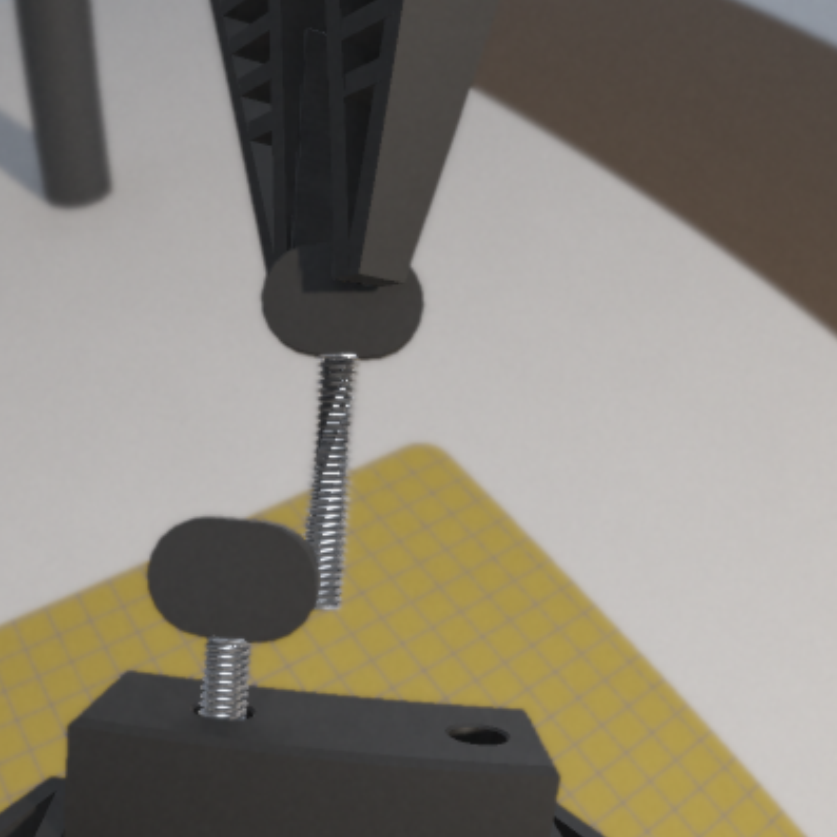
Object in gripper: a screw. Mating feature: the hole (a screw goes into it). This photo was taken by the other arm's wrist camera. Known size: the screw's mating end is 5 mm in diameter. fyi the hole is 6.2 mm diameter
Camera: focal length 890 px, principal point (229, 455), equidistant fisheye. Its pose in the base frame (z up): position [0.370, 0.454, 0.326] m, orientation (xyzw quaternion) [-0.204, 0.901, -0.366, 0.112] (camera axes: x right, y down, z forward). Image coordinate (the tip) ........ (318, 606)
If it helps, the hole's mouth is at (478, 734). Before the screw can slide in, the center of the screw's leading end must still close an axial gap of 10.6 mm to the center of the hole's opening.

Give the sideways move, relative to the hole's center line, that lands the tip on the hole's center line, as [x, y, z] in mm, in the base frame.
[-18.6, -0.4, 4.9]
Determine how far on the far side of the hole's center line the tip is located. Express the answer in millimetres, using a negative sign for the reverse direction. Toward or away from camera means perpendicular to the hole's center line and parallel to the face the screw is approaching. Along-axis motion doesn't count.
6.1
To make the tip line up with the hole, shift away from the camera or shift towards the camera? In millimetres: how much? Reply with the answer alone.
Towards, 6.1 mm
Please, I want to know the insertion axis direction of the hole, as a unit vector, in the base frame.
[-0.21, 0.66, -0.72]
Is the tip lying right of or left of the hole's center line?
Left
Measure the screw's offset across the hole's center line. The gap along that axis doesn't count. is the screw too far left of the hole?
yes
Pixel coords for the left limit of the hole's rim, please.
(448, 731)
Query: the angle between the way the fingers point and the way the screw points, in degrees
0°
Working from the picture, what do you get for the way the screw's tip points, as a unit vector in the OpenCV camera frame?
[-0.07, 1.00, 0.03]
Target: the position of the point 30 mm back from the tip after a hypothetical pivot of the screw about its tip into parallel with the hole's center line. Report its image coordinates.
(340, 327)
